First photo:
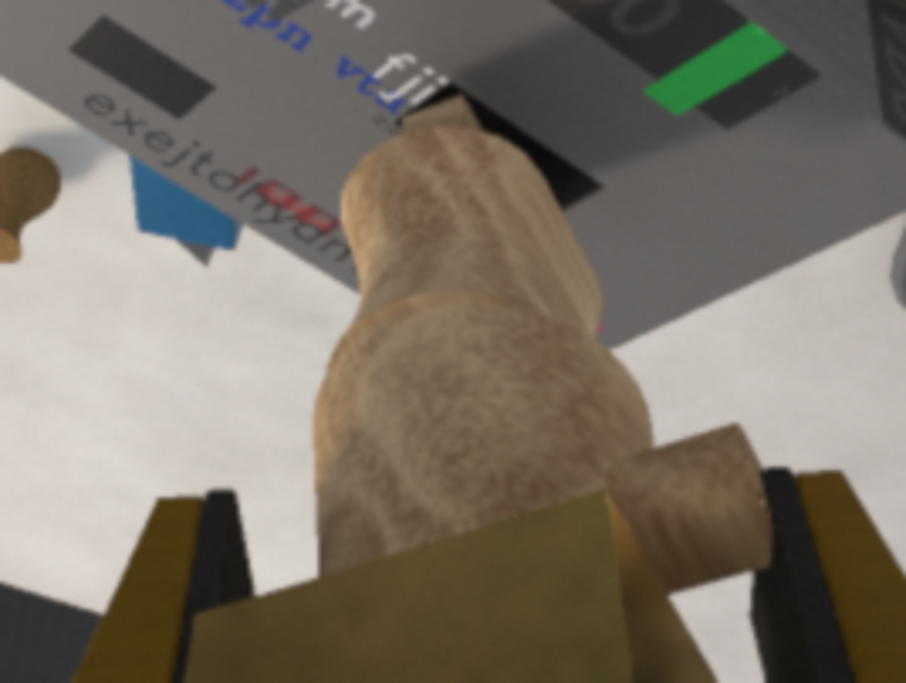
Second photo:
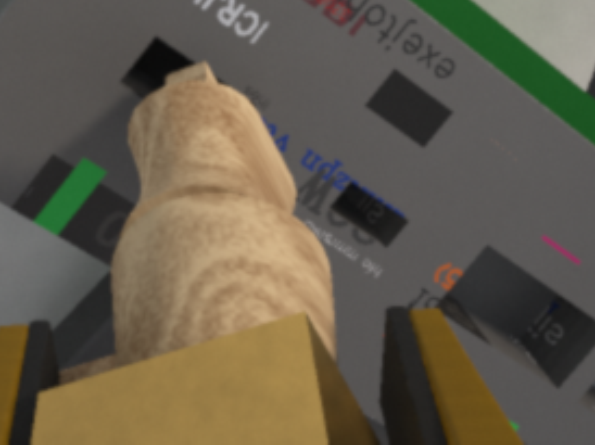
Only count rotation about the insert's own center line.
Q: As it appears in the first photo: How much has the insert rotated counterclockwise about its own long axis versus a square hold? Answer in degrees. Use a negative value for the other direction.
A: +21
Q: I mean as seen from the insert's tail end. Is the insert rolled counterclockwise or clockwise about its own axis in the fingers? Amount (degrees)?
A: Counterclockwise, 21°
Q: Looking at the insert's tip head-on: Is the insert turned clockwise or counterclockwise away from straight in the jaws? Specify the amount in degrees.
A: Clockwise, 21°
